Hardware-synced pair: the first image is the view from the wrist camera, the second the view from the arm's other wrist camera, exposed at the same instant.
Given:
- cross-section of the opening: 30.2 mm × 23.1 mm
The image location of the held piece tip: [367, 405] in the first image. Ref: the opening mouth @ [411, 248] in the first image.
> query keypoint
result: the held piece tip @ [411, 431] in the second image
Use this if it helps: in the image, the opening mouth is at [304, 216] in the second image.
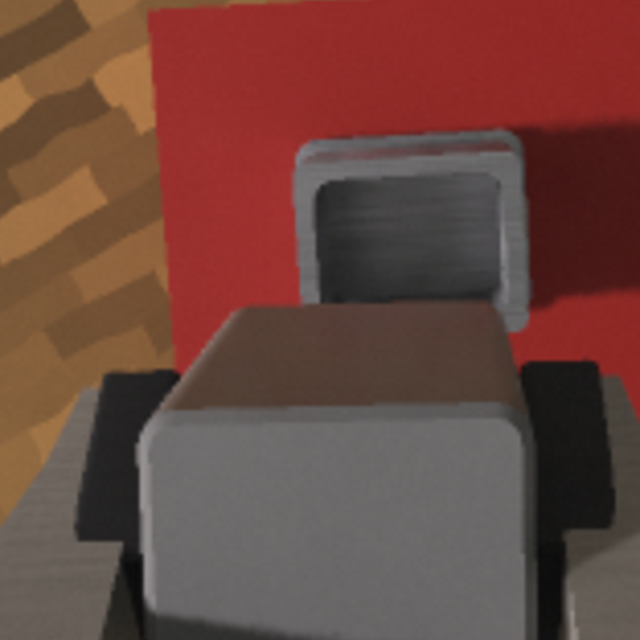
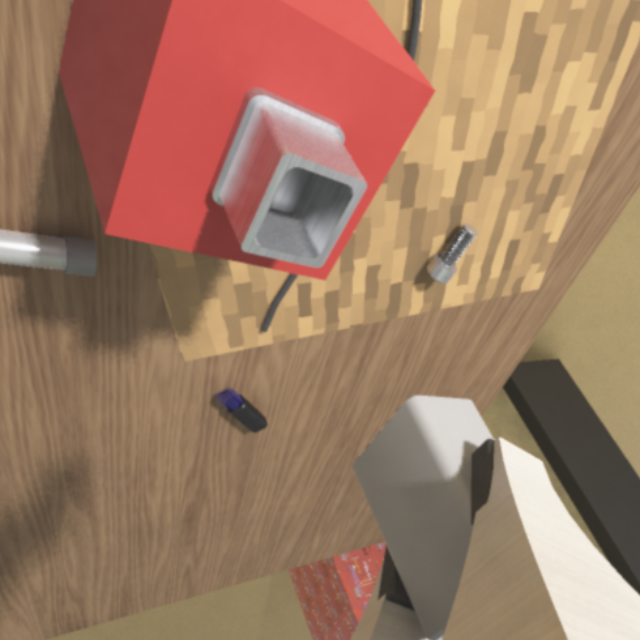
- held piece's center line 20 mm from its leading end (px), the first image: [357, 457]
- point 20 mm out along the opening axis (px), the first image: [408, 265]
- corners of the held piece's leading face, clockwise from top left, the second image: [410, 394], [470, 399], [411, 462], [351, 464]
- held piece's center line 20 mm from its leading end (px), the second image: [445, 499]
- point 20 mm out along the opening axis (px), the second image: [326, 259]
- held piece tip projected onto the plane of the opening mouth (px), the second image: [296, 203]
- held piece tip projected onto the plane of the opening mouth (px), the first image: [391, 277]
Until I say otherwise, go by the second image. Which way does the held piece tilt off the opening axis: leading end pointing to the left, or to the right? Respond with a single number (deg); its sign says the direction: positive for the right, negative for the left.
0.0
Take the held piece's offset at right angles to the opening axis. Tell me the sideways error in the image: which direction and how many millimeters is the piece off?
Left, 0.6 mm
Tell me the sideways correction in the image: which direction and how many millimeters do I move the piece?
Right, 0.6 mm
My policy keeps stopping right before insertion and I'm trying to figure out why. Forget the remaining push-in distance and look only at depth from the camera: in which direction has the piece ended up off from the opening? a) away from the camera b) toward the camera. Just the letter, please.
b
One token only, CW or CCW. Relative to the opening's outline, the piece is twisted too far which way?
CW
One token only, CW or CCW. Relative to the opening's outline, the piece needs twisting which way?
CCW
